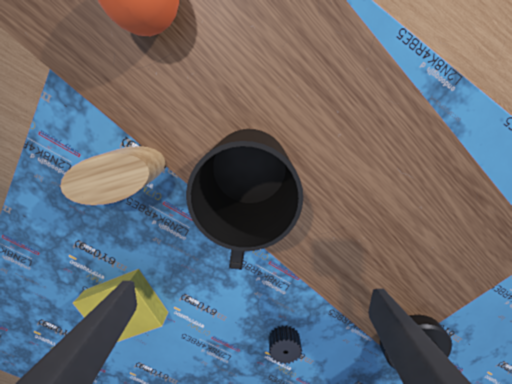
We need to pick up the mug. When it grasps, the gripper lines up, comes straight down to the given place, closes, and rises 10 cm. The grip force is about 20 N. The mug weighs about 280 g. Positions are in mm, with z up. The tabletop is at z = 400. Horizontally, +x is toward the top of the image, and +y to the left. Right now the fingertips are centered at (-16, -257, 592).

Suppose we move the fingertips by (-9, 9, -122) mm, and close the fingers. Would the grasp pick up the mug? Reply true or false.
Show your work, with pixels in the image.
Open fingertips: (189, 207) and (302, 211)
Their height above the table: 70 mm
Way in: clear.
The fingers overlap it by 33 mm from their tips.
Width at the pads: 82 mm
Once gripped, the pads press on it about 20° from head-on.
Weight: about 280 g
Center of mass: (247, 184), 15 mm horizontally from the middle of where it's gripped
The pads can hold that.
Answer: true

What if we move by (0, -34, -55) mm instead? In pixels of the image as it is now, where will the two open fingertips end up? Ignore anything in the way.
(228, 233) and (388, 238)

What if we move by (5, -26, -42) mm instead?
(212, 236) and (386, 242)

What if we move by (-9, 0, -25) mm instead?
(159, 275) and (348, 281)

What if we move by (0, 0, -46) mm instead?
(171, 240) and (338, 245)
